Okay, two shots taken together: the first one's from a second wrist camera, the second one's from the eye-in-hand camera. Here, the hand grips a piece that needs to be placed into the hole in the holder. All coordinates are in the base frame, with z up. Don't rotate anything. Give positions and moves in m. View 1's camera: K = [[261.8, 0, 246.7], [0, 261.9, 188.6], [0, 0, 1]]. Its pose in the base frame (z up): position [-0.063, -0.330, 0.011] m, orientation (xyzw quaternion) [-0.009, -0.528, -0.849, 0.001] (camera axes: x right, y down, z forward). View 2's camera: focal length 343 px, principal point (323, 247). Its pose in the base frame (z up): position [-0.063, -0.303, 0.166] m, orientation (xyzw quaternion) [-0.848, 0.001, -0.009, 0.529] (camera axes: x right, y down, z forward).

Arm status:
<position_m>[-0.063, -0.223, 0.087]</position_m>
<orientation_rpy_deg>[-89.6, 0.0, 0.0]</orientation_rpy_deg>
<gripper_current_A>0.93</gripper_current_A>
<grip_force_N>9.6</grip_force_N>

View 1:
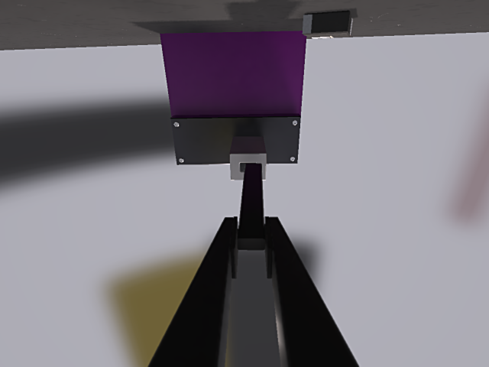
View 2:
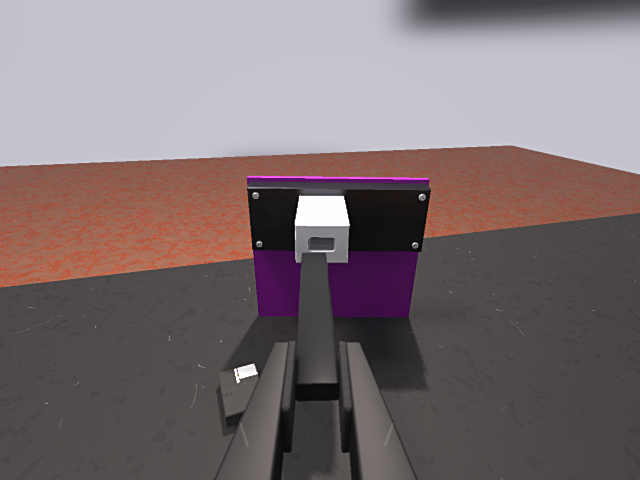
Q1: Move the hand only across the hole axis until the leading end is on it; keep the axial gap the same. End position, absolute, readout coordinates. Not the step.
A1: [-0.059, -0.223, 0.090]
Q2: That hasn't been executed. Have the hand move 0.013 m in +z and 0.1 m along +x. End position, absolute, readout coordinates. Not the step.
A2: [0.037, -0.223, 0.100]
